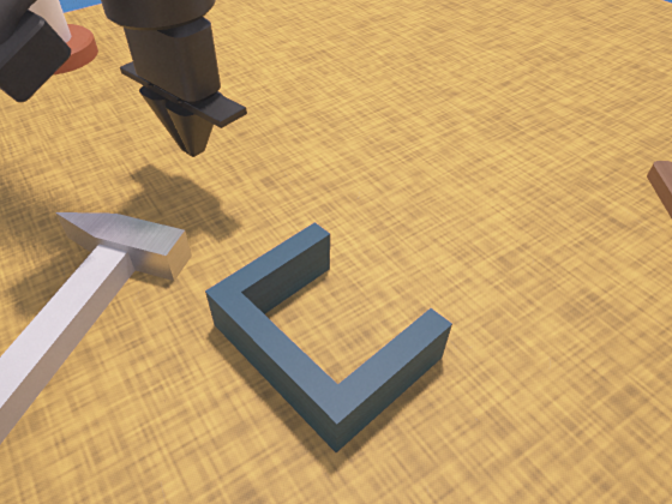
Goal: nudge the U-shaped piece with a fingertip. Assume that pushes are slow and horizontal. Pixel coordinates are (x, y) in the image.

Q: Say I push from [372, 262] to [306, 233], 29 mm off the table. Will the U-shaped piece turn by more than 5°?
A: Yes

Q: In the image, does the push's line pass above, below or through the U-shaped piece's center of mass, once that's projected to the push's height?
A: Above it

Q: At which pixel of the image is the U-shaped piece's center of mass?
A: [309, 335]

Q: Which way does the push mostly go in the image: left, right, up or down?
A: left
